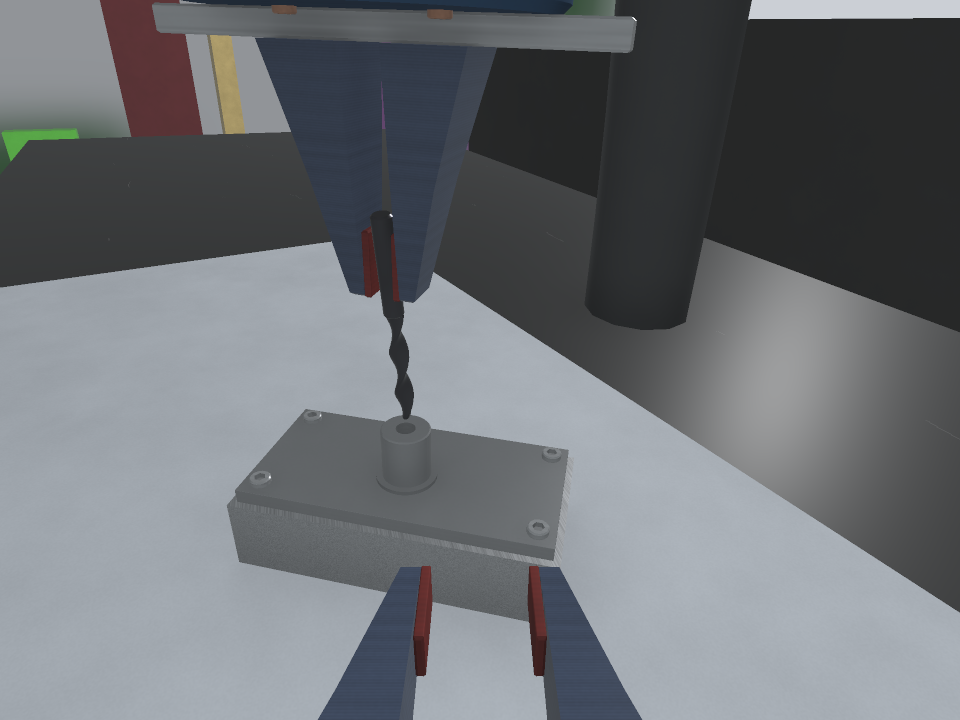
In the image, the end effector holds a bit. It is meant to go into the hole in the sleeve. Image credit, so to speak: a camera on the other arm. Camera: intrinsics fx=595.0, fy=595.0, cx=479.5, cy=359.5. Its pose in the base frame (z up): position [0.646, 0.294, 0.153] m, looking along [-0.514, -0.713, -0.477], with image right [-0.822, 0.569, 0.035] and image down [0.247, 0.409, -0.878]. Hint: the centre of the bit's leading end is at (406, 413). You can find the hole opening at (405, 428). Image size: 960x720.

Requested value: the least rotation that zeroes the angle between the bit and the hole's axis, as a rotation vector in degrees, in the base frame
[3, -7, 0]
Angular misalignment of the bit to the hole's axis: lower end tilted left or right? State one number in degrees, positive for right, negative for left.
4
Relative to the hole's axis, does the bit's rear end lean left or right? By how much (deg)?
Left, 4°
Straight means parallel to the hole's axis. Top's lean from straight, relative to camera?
6° toward the camera.
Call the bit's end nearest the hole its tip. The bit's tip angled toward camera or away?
away
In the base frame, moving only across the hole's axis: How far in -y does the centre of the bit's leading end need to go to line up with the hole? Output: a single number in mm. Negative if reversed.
-1
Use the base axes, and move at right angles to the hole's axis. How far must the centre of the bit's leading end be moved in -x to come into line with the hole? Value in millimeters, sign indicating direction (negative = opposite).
-1
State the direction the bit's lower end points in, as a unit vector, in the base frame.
[-0.12, -0.06, -0.99]
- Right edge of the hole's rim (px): (415, 427)
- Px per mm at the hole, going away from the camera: 1.9
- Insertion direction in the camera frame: [-0.03, 0.88, 0.48]
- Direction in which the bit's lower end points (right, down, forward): [0.03, 0.82, 0.57]
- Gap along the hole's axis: 5 mm
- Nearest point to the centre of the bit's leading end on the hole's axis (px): (405, 415)
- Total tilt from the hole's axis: 7°
